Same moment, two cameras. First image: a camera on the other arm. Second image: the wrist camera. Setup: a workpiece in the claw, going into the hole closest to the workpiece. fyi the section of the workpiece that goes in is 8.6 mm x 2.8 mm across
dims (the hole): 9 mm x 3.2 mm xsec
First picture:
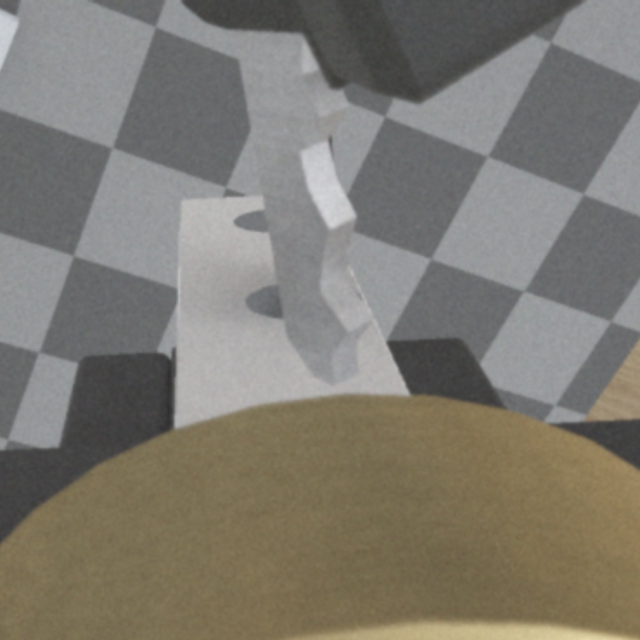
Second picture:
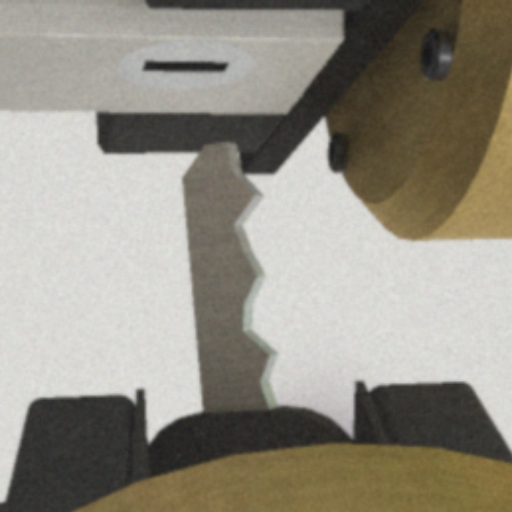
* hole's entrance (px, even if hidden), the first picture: (345, 437)
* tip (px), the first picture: (336, 375)
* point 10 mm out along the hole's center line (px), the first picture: (347, 335)
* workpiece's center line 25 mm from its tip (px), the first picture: (292, 78)
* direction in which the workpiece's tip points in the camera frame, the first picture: [0.19, 0.85, 0.50]
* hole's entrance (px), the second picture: (185, 66)
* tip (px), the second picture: (220, 144)
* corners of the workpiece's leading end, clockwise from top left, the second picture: (204, 145), (226, 142), (236, 144), (214, 147)
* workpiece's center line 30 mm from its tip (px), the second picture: (243, 420)
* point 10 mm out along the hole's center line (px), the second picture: (189, 159)
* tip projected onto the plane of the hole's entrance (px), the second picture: (217, 71)
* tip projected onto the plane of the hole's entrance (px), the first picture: (335, 457)

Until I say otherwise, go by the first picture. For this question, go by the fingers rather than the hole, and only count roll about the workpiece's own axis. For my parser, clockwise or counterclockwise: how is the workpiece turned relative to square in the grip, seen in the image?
counterclockwise

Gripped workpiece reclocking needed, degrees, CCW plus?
-25°

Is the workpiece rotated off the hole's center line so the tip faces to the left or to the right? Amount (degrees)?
right, 8°

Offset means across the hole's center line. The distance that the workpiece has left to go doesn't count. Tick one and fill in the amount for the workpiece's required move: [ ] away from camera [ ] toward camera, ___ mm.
Away from camera, 3.9 mm

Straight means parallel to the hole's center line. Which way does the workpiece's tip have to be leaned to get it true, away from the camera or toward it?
Toward

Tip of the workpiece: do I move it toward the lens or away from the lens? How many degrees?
Toward the lens, 6°

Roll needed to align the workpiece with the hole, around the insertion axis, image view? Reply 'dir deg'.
cw 34

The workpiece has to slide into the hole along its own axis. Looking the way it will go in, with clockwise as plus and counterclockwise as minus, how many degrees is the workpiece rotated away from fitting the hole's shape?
-34°

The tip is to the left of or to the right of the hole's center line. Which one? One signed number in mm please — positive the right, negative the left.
-0.9

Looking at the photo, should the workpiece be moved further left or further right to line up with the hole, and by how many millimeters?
Further right, 0.9 mm
